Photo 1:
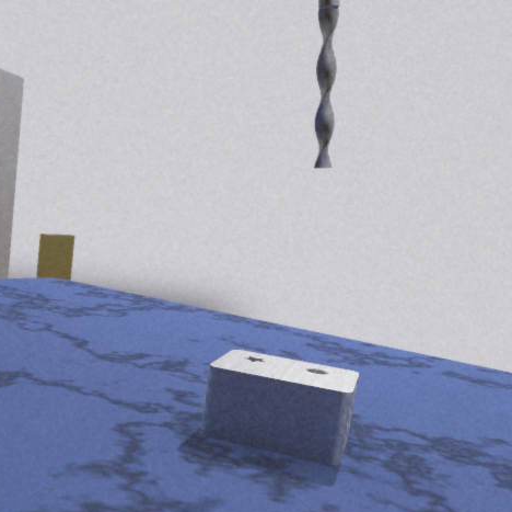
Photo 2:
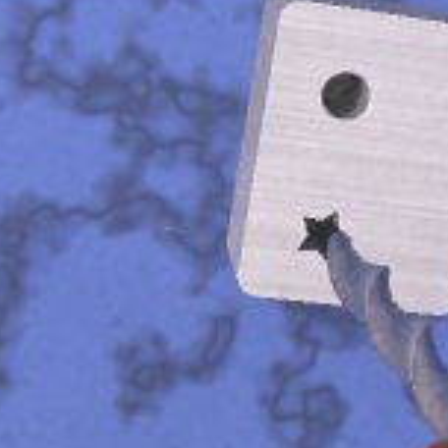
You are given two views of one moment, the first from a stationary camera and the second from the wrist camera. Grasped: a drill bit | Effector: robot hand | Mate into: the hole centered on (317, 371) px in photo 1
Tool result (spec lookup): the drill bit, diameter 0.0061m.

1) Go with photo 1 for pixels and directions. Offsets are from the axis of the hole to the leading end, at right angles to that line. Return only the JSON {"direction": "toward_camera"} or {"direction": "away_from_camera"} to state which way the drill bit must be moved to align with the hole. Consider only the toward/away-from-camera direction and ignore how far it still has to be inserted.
{"direction": "toward_camera"}
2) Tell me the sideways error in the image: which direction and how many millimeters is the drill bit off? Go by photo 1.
Left, 8.1 mm
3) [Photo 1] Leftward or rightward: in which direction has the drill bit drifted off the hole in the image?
Leftward
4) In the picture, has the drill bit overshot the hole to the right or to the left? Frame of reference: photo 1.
It has overshot to the left.
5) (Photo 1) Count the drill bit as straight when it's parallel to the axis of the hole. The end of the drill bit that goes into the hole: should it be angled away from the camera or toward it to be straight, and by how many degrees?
Toward the camera, 8°
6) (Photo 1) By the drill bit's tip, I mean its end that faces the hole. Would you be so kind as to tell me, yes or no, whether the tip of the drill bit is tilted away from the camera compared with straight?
Yes
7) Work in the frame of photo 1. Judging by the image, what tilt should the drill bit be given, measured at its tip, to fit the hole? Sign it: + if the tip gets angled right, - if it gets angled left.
-7°
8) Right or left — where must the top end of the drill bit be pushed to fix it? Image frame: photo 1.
It must be pushed to the right.
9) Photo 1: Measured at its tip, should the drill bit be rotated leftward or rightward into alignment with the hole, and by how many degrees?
Leftward, 7°
